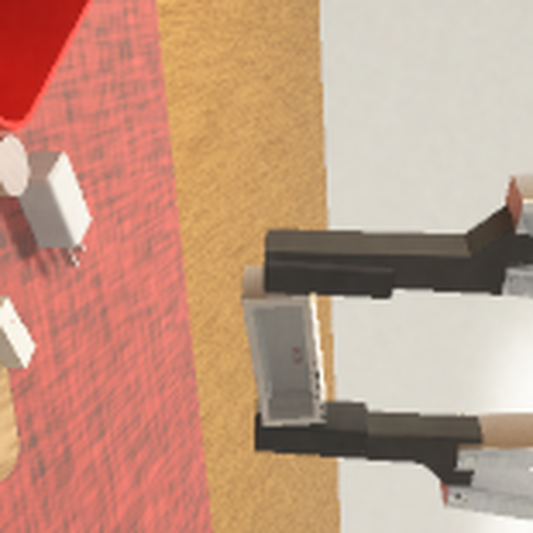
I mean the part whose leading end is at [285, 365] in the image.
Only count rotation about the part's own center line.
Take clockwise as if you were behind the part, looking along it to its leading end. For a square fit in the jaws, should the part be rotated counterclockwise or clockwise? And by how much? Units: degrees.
Counterclockwise, 10 deg
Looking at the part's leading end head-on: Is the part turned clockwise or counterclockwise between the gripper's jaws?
Counterclockwise
